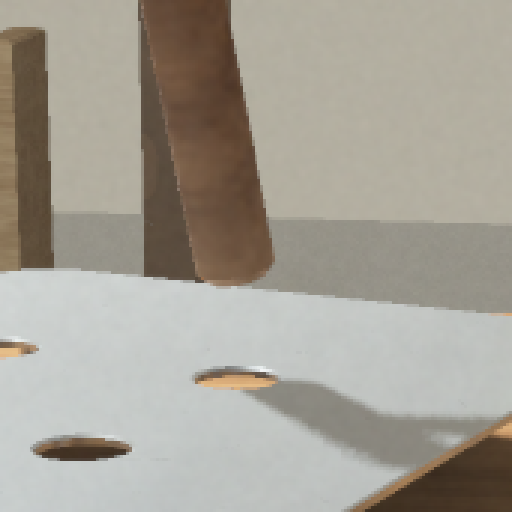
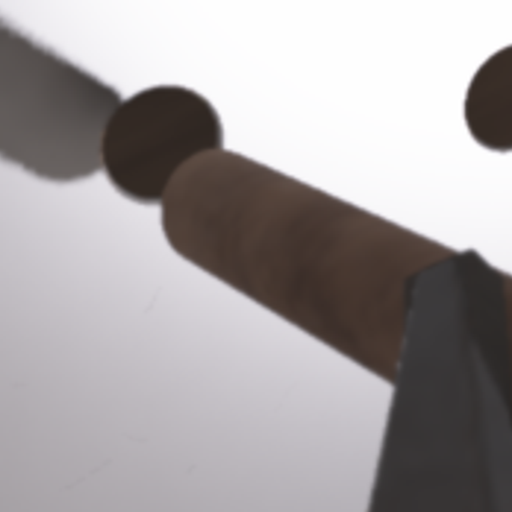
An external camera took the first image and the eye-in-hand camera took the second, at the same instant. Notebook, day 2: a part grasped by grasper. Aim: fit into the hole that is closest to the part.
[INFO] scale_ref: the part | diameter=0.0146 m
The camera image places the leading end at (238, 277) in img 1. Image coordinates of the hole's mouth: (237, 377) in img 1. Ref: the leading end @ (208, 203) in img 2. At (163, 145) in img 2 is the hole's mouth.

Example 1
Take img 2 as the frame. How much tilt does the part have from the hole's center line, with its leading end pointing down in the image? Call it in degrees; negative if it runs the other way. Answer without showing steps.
8.3
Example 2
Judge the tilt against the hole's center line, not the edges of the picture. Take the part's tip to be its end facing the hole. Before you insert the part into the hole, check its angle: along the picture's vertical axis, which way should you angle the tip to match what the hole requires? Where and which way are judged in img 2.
Up
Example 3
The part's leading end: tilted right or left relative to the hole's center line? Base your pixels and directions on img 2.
Left
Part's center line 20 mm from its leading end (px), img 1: (217, 171)
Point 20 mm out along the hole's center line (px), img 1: (235, 270)
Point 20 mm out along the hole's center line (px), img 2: (214, 205)
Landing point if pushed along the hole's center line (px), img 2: (160, 148)
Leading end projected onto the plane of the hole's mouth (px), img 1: (239, 377)
